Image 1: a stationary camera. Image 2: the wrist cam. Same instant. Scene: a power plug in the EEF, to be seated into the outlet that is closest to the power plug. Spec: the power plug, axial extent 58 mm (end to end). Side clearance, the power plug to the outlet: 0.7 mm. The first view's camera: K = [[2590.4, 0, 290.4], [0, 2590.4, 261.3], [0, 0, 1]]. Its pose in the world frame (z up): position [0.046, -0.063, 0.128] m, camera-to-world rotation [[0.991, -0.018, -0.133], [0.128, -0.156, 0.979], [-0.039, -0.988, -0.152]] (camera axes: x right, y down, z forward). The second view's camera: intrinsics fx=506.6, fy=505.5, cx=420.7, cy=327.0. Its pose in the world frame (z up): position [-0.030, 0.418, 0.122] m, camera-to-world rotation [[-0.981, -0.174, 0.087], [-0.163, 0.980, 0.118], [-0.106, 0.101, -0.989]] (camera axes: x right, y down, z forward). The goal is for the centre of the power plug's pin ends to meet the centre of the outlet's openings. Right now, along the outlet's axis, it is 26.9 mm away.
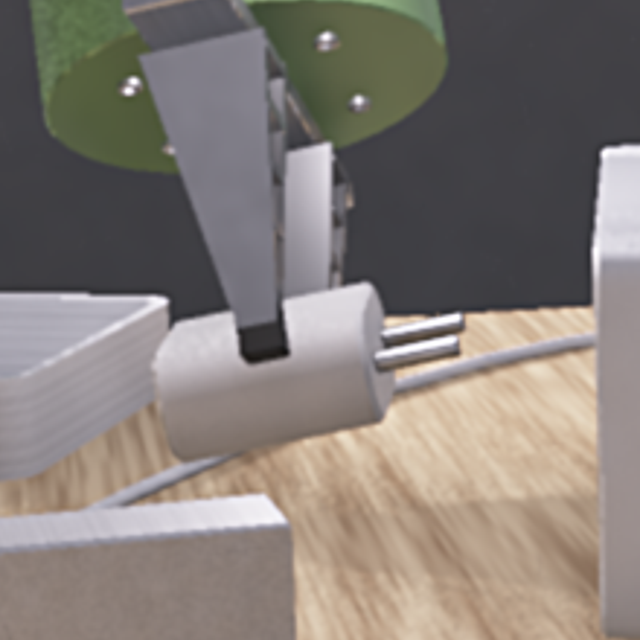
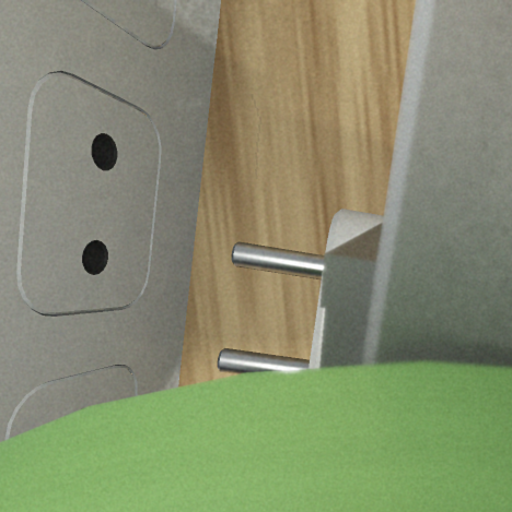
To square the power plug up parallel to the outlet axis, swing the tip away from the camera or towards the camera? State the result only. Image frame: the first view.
away
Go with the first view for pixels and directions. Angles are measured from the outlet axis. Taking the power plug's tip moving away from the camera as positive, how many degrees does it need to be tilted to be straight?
2°
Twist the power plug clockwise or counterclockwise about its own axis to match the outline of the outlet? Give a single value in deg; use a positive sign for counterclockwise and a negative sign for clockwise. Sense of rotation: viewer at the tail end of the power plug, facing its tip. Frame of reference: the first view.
+3
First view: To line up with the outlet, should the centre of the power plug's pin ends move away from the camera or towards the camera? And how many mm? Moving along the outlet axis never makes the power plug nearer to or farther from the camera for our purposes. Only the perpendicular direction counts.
13 mm towards
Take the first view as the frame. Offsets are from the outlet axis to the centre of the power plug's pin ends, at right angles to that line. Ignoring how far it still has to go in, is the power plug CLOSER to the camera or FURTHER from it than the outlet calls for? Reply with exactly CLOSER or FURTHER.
FURTHER
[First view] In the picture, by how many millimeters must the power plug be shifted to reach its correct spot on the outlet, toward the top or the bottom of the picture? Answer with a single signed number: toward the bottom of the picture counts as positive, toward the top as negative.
+4 mm
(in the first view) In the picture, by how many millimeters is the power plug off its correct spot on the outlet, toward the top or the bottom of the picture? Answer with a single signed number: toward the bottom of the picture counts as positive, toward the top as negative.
-4 mm
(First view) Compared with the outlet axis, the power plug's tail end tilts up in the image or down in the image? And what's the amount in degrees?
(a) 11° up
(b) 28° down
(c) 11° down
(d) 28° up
c
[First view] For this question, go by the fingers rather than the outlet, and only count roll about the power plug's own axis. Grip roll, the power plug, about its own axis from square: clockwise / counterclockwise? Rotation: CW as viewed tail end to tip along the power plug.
clockwise
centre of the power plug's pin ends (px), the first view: (462, 333)
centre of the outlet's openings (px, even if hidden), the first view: (601, 353)
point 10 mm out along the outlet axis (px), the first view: (548, 354)
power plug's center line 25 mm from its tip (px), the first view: (337, 359)
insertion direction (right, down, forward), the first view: [0.99, -0.02, -0.13]
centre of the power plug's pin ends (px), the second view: (227, 306)
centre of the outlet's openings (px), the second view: (100, 205)
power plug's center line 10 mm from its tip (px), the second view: (284, 315)
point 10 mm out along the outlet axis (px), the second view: (151, 214)
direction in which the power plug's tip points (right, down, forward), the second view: [-0.98, -0.15, -0.10]
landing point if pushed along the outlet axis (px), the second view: (86, 281)
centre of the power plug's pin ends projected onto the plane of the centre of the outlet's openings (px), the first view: (602, 331)
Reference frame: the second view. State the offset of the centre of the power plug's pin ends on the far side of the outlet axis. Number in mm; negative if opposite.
-1
